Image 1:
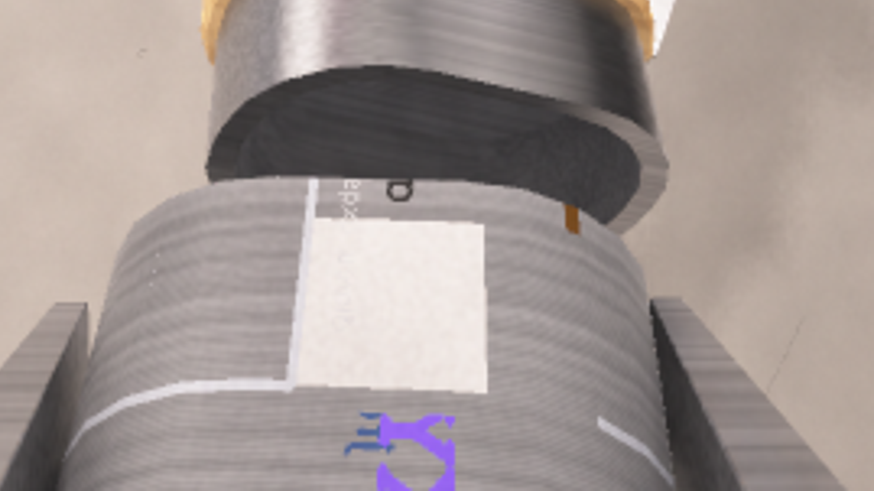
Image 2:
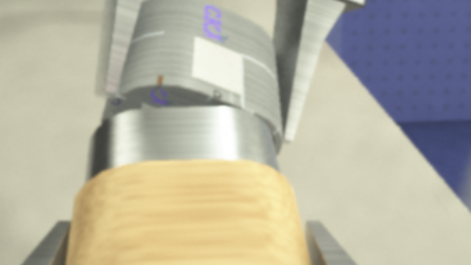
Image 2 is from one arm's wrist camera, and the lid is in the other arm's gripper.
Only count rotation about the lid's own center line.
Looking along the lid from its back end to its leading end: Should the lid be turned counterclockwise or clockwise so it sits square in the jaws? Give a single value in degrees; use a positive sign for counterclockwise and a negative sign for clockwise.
-2.6
